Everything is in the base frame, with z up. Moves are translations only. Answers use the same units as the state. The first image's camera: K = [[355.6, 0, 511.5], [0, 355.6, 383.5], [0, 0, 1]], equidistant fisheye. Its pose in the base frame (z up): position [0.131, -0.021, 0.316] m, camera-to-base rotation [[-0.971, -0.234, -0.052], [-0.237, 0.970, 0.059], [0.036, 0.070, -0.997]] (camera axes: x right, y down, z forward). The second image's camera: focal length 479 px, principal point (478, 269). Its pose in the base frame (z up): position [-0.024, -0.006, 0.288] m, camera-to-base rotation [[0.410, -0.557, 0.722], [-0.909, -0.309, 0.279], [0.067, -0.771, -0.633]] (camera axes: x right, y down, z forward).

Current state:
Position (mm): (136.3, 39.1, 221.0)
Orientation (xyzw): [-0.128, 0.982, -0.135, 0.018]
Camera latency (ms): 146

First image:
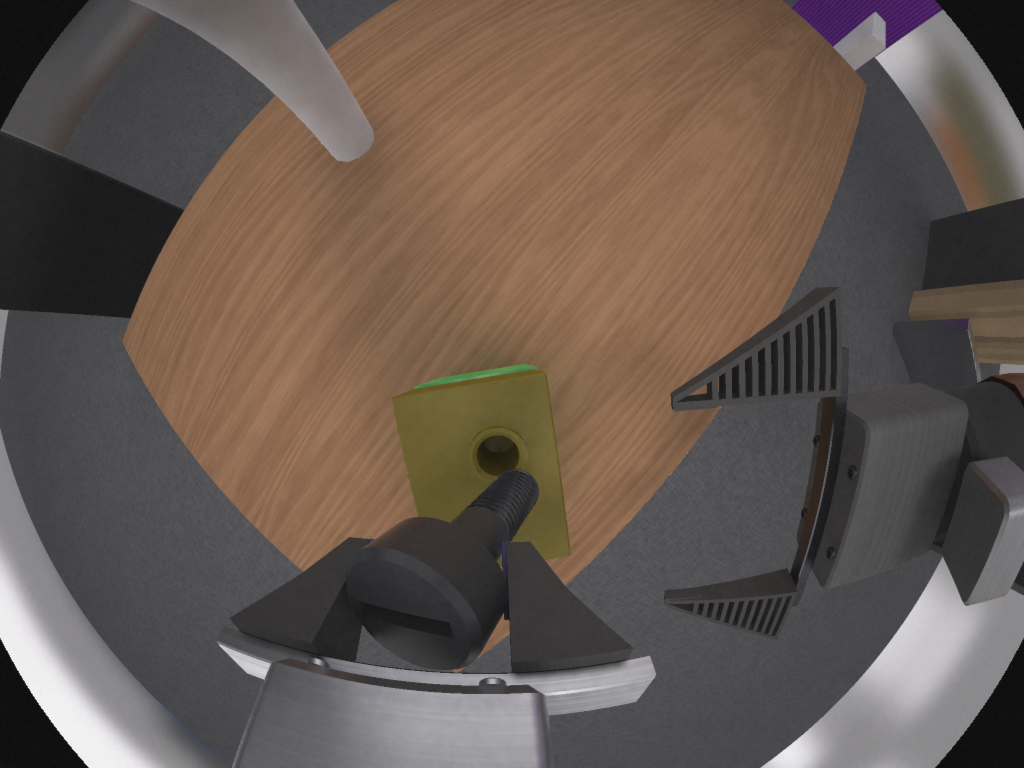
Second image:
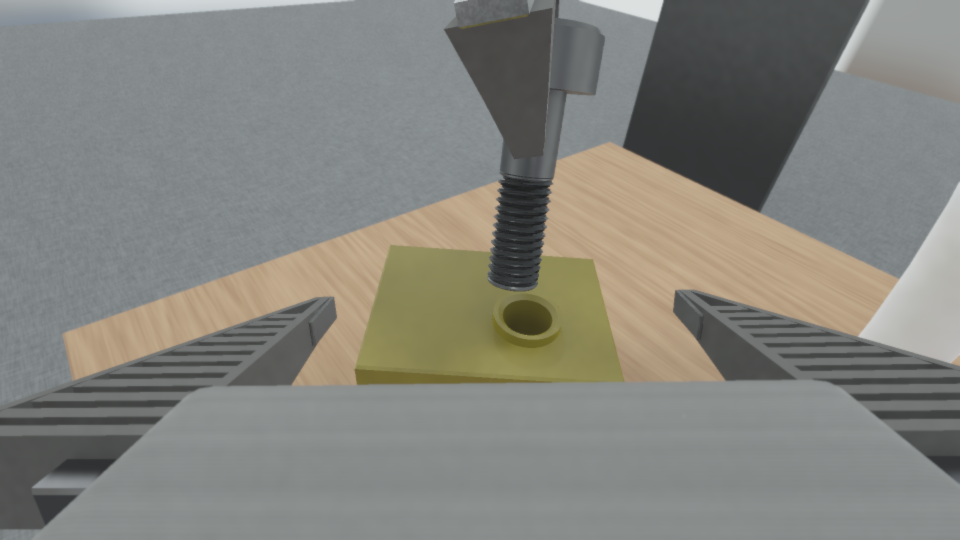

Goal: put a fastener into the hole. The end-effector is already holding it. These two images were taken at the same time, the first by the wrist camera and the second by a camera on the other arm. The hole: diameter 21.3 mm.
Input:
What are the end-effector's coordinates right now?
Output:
(136.3, 39.1, 221.0)
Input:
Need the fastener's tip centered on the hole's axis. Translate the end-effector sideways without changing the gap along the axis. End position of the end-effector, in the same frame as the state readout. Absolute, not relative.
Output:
(146.7, 33.1, 221.0)
